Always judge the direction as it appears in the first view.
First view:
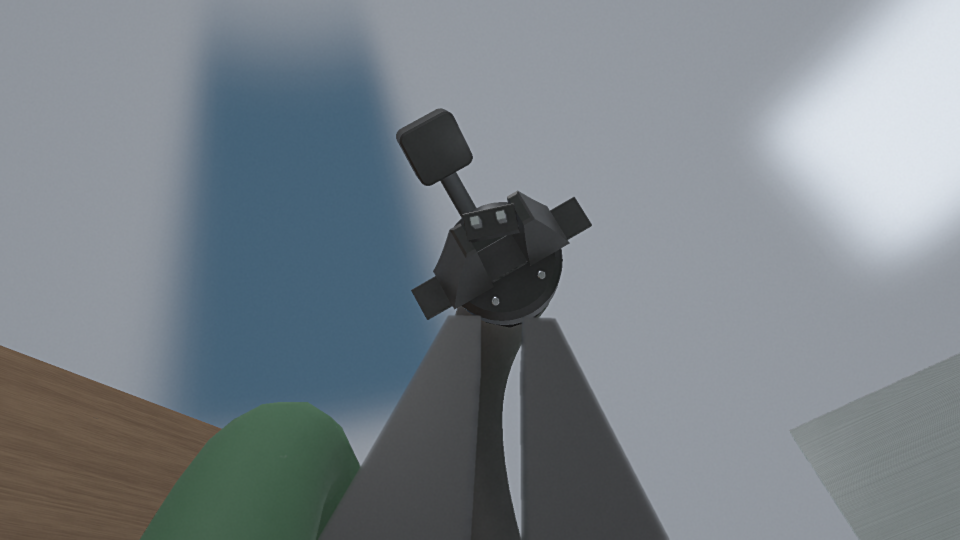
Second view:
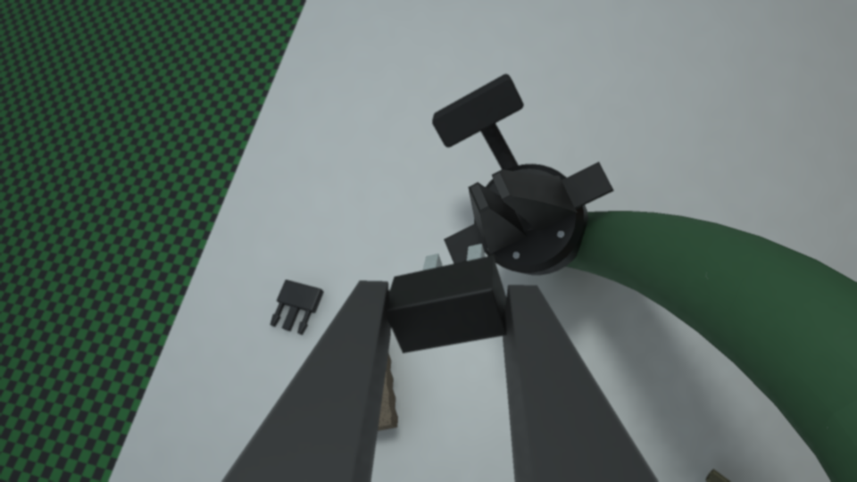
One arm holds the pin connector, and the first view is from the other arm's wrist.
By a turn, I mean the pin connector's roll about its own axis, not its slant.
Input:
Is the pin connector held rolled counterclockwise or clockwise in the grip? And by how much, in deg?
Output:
19° clockwise

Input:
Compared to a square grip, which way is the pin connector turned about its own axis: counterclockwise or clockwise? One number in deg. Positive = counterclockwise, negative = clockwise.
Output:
-19
